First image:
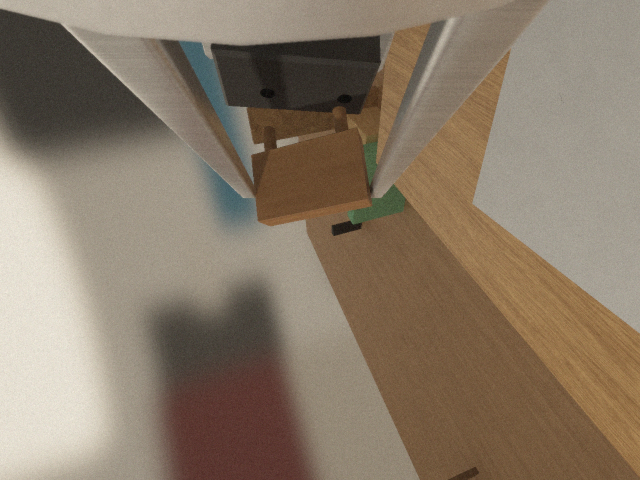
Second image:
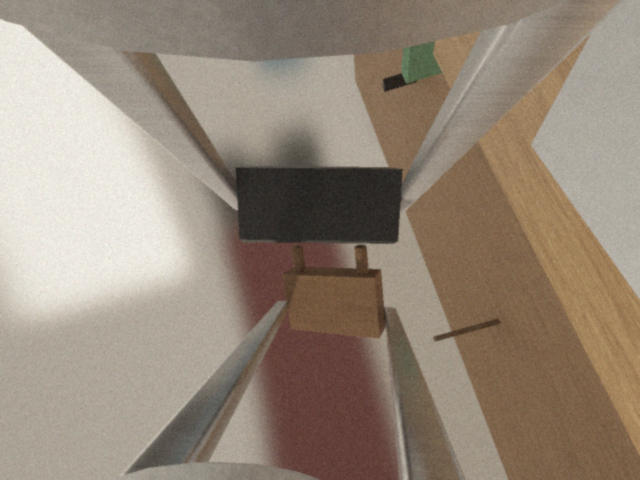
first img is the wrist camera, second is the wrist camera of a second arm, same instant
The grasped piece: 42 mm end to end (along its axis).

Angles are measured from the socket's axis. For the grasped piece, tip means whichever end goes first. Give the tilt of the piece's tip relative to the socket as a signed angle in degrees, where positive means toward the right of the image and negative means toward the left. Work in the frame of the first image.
-7°
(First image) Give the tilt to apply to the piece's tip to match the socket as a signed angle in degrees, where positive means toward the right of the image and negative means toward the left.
+7°
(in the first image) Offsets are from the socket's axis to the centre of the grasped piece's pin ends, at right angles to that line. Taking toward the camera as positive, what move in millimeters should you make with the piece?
5 mm
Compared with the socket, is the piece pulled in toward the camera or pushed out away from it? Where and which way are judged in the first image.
Pushed out
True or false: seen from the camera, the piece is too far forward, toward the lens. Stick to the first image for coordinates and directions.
False
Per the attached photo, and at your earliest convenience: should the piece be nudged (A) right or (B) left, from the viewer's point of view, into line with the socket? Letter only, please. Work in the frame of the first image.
A
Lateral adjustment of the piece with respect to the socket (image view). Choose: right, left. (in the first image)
Right
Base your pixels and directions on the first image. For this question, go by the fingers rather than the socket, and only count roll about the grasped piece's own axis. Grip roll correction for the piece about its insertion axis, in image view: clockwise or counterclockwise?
clockwise
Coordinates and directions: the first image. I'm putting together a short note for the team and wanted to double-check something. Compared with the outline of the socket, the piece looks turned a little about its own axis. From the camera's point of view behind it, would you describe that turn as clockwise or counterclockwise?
Counterclockwise
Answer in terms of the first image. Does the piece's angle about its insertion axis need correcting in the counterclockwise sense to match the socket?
No.
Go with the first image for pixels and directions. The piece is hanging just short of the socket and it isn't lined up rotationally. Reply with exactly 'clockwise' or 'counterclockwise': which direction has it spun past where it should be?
counterclockwise
